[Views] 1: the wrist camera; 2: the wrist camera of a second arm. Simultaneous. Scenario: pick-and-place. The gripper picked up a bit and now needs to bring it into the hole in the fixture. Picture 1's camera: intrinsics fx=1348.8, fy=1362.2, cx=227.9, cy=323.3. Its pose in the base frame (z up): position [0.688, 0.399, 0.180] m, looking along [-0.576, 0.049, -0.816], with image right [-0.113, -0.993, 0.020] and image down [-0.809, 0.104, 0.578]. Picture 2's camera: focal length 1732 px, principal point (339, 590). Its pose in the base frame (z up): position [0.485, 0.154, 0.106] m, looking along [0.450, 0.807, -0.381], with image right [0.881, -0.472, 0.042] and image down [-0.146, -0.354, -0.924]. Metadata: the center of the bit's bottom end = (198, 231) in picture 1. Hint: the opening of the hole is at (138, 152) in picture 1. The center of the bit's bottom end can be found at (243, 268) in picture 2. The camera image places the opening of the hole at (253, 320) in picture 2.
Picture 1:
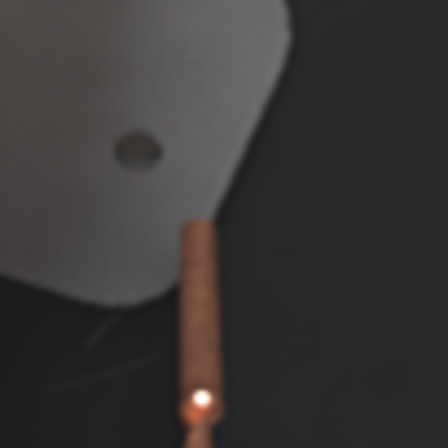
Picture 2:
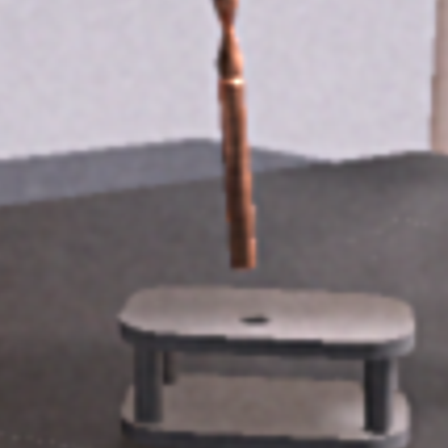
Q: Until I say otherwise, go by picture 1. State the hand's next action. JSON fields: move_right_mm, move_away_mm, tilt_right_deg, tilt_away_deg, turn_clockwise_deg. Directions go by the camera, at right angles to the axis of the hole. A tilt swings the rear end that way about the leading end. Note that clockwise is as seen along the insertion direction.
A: {"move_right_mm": -7.5, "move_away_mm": -4.1, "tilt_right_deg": -1, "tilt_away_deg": -5, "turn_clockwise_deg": 0}
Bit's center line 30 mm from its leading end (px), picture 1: (201, 412)
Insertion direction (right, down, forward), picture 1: [-0.02, -0.58, 0.82]
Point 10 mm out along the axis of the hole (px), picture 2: (255, 261)
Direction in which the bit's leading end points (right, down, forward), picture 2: [0.04, 0.91, 0.42]
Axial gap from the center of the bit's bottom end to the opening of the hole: 11 mm
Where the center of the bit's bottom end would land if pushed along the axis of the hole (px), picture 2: (241, 331)
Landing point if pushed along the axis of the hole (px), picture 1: (198, 185)
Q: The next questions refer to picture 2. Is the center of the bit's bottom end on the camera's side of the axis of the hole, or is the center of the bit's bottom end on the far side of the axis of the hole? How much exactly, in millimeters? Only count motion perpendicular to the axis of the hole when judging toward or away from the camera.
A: Camera's side, 8 mm
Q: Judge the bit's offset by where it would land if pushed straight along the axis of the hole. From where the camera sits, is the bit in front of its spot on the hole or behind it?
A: in front
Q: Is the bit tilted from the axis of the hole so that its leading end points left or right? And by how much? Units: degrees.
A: Right, 5°
